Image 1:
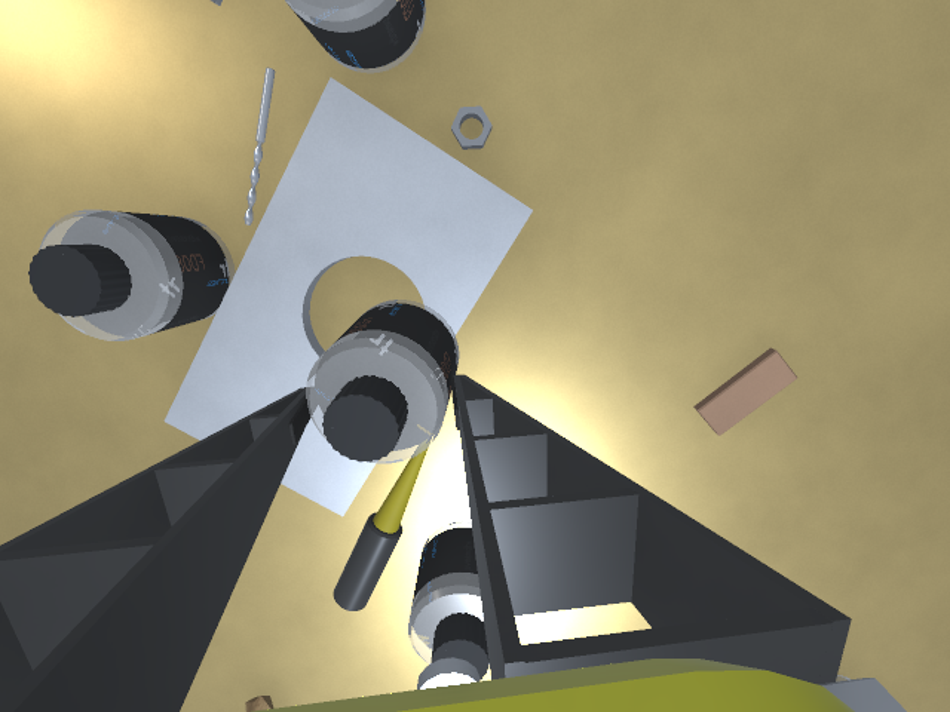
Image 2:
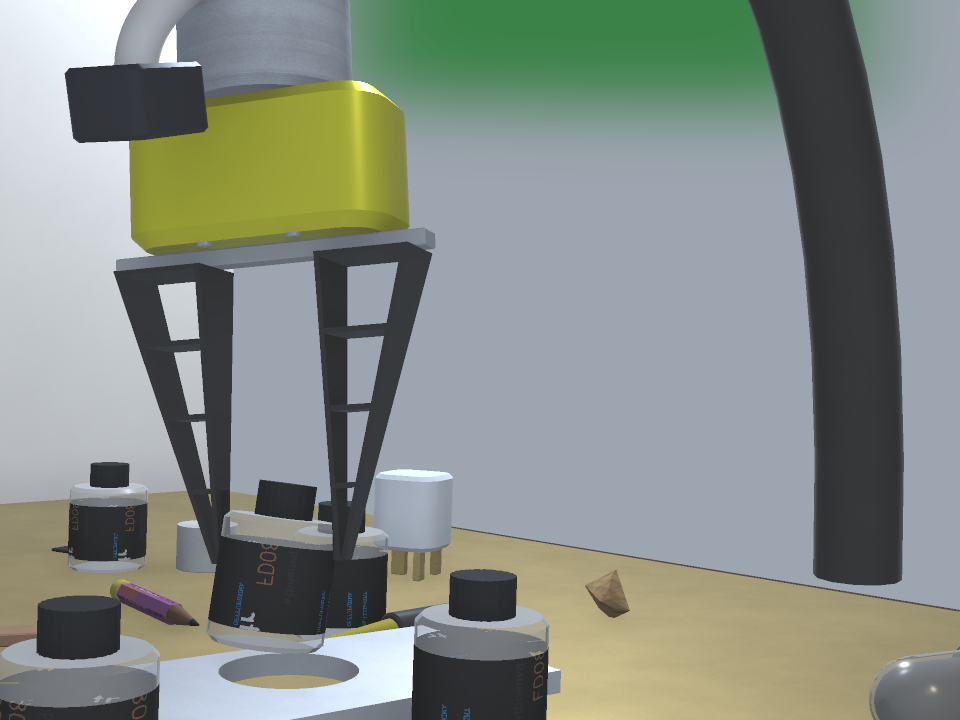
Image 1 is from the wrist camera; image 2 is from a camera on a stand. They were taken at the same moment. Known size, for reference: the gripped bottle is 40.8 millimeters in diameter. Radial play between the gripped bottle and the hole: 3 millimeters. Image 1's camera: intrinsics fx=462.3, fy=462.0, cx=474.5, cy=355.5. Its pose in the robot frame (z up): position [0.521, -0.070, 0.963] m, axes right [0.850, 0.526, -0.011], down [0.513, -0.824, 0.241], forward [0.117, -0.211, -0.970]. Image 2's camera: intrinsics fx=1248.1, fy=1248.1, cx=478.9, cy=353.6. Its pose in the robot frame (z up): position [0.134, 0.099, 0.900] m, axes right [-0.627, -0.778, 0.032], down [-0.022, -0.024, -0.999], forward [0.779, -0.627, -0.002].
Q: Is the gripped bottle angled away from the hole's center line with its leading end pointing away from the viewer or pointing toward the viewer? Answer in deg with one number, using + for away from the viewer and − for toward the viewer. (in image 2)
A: -5
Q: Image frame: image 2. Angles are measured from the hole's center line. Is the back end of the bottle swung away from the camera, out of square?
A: Yes
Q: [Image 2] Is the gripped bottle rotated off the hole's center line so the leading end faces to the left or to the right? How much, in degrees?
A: left, 7°
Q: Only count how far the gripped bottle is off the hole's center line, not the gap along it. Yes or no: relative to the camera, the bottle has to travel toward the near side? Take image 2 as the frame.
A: Yes
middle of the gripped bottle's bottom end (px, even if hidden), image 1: [405, 351]
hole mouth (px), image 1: [364, 319]
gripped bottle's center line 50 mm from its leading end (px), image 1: [367, 417]
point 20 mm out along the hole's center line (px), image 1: [349, 329]
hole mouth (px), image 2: [289, 670]
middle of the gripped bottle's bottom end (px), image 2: [264, 643]
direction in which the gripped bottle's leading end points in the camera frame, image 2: [-0.13, 0.99, -0.11]
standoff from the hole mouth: 4.7 mm
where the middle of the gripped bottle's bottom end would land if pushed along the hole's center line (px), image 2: [263, 657]
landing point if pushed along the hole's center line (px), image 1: [407, 348]
